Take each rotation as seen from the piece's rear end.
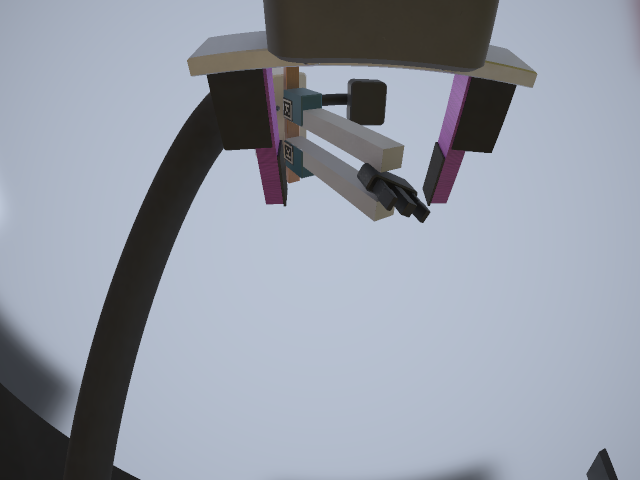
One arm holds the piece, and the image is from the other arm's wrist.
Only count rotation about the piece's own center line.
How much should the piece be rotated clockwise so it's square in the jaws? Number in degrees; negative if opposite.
+25.5

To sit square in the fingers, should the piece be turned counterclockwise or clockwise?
Clockwise
